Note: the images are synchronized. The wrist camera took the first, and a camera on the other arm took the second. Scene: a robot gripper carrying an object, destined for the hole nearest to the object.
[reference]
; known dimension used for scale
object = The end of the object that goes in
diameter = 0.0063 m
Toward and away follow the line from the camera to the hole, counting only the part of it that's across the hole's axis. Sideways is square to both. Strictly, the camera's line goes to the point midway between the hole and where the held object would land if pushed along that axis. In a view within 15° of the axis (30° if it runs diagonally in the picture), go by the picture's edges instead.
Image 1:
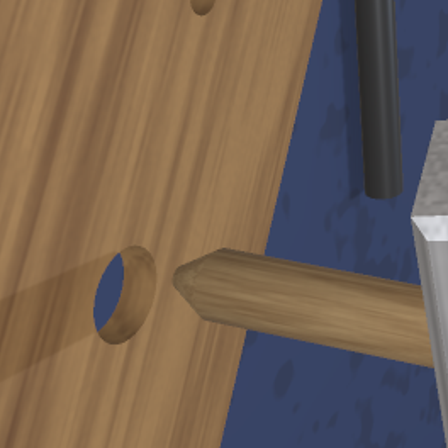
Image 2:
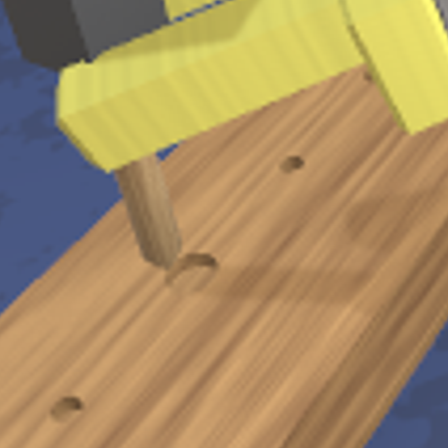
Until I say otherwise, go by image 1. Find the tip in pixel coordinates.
(178, 276)
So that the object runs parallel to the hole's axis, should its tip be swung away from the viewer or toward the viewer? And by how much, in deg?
Away, 2 degrees
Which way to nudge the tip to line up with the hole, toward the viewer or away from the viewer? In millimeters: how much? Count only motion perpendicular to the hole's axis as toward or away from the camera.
Toward, 2.3 mm
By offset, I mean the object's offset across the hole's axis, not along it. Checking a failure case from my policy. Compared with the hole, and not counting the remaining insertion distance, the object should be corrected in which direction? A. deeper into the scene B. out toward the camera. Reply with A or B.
B
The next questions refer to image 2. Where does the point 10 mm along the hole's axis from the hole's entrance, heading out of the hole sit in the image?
(179, 231)
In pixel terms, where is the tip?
(167, 265)
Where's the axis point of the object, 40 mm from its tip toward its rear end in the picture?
(105, 67)
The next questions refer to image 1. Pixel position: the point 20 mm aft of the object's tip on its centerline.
(385, 318)
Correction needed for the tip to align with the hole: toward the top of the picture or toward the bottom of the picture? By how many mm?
Down, 2.2 mm
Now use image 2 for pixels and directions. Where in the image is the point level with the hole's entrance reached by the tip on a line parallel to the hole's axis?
(171, 277)
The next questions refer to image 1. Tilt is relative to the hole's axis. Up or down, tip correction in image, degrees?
Down 2°
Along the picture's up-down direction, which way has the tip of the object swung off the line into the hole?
Upward
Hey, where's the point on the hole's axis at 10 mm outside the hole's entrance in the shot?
(227, 311)
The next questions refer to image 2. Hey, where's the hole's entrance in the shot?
(191, 273)
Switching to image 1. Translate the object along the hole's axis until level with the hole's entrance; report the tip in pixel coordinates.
(148, 271)
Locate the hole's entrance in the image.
(126, 294)
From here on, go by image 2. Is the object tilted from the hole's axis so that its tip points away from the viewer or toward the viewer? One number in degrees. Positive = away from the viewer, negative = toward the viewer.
-2
